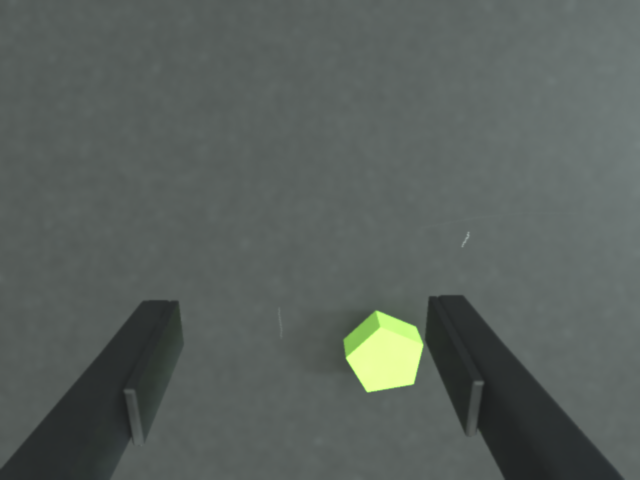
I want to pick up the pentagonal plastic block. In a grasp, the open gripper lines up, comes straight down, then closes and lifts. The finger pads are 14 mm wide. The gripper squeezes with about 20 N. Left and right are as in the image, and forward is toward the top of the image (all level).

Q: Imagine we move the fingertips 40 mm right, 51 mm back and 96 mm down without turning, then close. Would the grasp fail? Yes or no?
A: Yes
